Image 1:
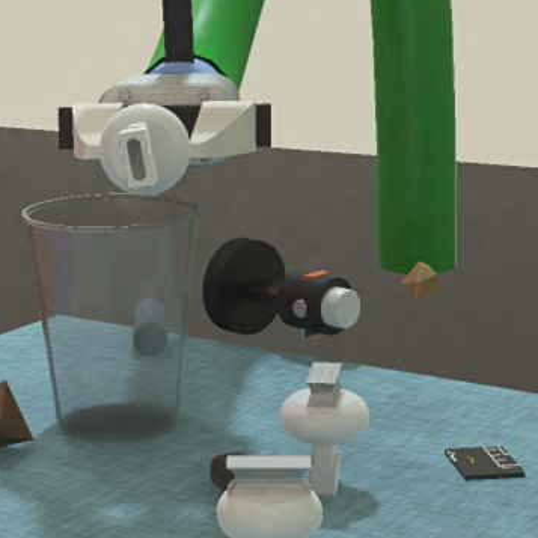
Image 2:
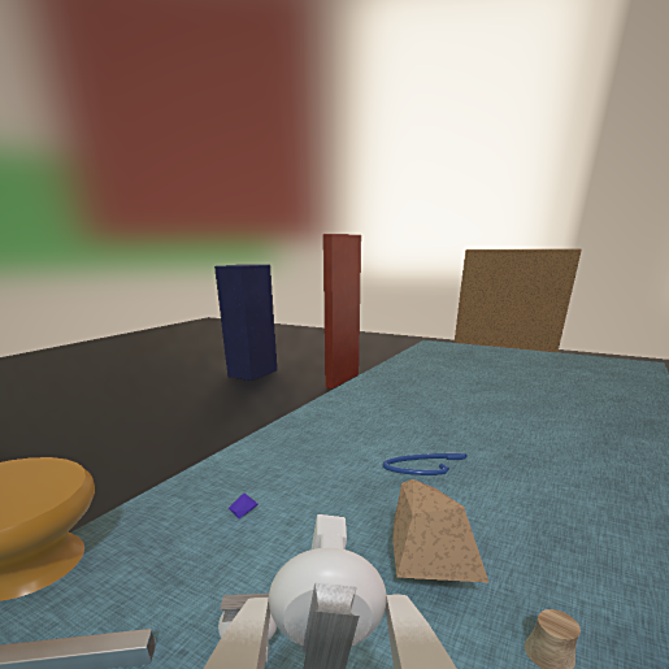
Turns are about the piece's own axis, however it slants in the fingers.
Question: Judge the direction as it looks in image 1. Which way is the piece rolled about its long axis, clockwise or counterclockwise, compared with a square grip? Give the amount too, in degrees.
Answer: Counterclockwise, 9°

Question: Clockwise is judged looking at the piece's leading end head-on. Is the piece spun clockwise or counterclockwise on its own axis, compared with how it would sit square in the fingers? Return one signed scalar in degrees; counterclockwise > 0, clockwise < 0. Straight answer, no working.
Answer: 9

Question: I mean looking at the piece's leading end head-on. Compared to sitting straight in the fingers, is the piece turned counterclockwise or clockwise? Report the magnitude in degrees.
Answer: Counterclockwise, 9°

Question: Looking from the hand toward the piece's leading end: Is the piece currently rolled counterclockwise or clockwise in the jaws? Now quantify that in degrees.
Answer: Clockwise, 9°
